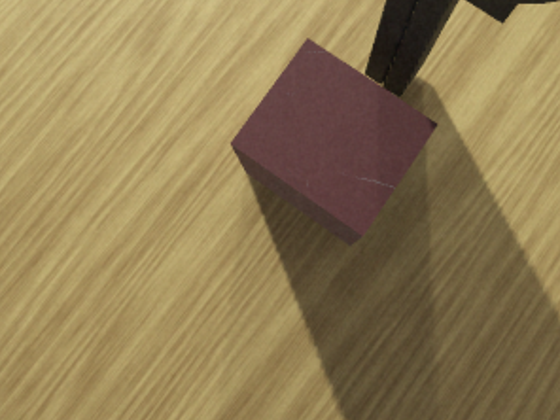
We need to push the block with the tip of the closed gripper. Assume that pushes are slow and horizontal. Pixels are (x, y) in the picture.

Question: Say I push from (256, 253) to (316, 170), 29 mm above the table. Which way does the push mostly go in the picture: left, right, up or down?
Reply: up

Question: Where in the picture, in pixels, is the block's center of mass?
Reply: (330, 151)

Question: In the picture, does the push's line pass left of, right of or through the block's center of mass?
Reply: Through it

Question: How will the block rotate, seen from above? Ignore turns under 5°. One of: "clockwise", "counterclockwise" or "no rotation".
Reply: no rotation
